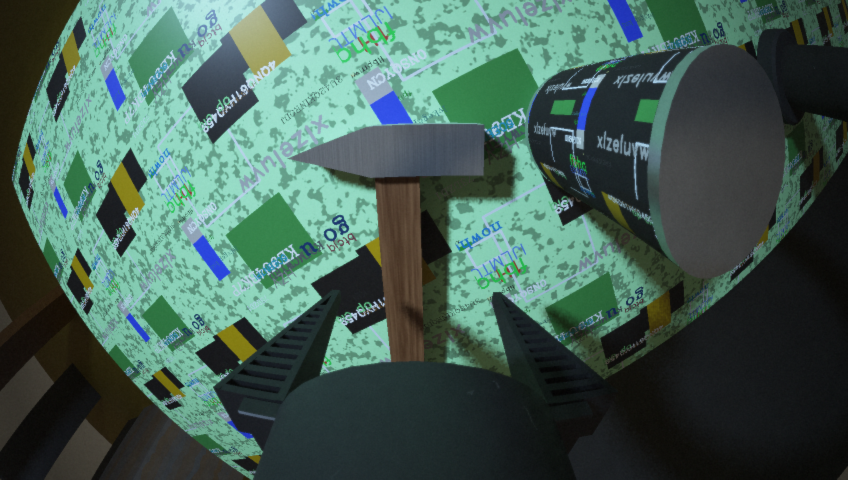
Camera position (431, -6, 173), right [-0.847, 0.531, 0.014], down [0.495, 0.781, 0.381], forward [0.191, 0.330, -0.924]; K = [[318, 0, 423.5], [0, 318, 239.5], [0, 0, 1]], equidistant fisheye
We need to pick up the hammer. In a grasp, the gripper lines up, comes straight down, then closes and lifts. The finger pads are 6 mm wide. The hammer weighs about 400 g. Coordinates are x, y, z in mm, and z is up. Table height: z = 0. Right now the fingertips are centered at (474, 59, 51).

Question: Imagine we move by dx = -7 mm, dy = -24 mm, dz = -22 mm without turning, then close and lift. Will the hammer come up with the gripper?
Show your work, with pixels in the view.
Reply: Open fingertips: (331, 229) and (473, 231)
Their height above the table: 29 mm
Way in: clear.
Between the pads: nothing. They close 10 mm short of it.
Answer: No.

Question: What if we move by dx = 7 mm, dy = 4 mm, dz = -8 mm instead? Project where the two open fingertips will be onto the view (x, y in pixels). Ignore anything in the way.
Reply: (339, 298) and (481, 300)

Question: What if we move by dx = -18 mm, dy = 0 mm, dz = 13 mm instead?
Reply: (367, 292) and (536, 292)
